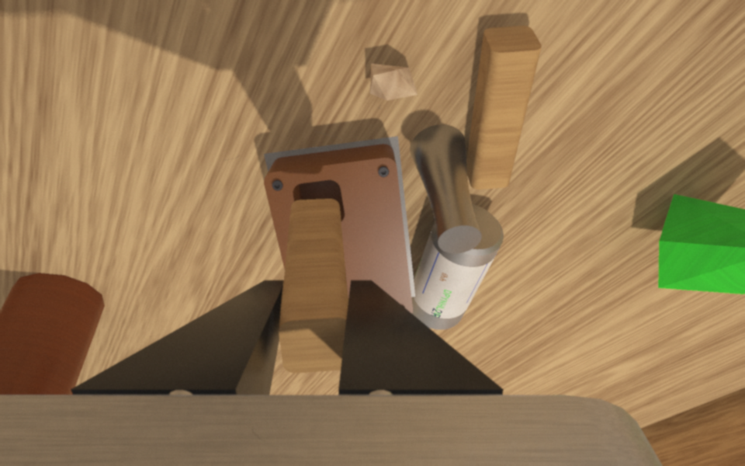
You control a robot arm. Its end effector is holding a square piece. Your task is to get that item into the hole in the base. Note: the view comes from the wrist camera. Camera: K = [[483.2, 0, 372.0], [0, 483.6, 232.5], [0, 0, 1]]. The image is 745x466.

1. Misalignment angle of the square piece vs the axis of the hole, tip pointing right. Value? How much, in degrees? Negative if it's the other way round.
-6

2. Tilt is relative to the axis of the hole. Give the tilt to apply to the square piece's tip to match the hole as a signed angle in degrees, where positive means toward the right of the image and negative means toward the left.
+6°

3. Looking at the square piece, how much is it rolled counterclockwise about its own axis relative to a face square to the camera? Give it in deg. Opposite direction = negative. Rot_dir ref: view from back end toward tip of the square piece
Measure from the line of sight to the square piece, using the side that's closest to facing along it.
+3
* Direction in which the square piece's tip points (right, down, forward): [-0.10, -0.50, 0.86]
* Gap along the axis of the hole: 25 mm
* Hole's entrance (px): [319, 204]

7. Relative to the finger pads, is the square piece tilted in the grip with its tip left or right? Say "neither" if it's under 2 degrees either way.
Left

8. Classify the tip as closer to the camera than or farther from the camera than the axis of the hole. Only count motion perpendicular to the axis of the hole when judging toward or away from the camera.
Closer

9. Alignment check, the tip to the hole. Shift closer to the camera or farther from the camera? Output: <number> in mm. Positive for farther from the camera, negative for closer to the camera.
+4
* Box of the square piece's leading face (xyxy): [289, 198, 340, 242]

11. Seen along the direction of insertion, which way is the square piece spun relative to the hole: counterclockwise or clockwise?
It's spun clockwise.

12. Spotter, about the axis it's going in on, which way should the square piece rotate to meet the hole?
Counterclockwise

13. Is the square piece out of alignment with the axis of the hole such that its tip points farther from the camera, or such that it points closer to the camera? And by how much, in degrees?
3 degrees closer

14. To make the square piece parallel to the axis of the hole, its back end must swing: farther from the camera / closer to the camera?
Closer
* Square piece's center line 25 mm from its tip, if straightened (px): [308, 253]
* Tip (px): [316, 221]
